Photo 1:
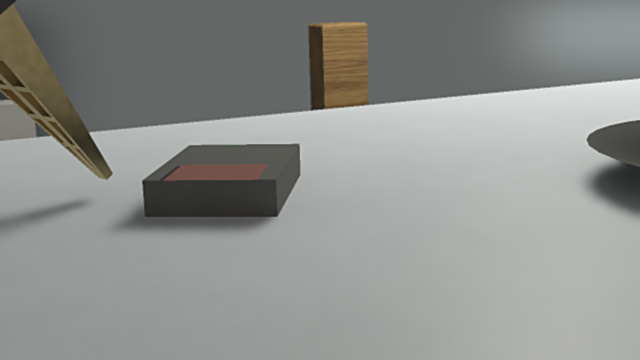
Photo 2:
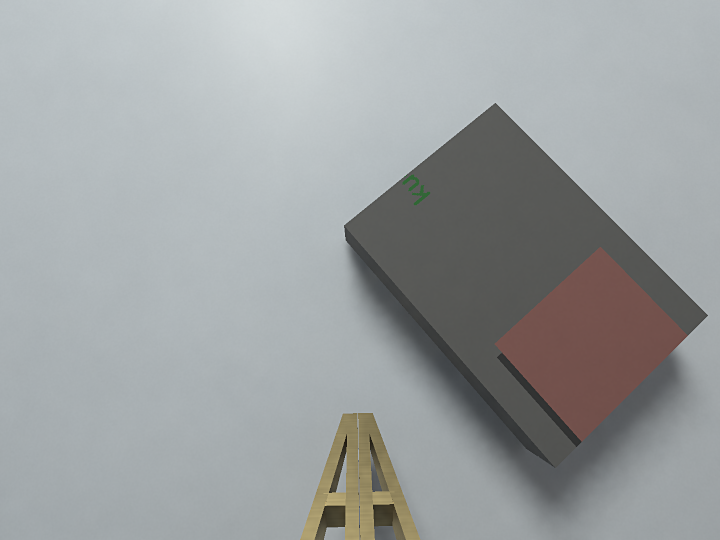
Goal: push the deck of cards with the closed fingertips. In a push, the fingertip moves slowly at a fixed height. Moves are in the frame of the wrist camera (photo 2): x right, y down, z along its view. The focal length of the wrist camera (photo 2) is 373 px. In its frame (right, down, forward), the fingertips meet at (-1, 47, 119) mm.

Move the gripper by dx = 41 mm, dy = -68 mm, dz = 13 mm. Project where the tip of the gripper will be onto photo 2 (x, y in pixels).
(473, 210)

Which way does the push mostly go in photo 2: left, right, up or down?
up

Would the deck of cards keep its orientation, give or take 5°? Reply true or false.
false
